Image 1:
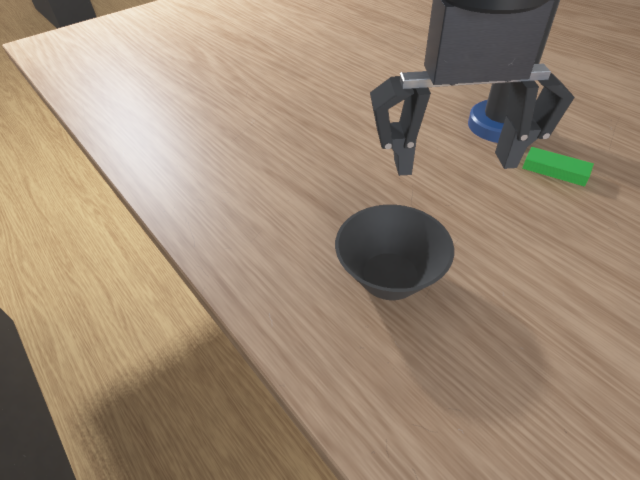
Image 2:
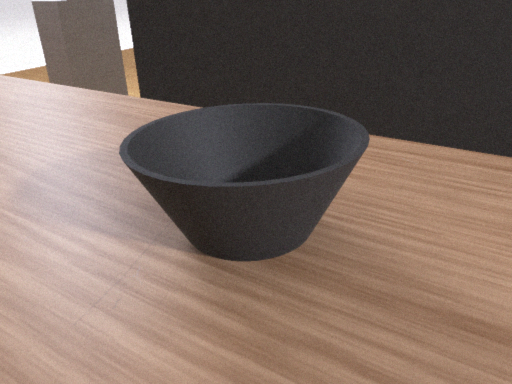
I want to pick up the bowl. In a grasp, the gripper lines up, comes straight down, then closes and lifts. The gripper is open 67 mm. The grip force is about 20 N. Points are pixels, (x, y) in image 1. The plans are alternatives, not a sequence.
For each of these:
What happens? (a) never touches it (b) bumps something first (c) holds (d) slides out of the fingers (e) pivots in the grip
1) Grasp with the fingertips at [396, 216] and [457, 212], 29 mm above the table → b
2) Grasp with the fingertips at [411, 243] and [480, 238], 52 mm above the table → a
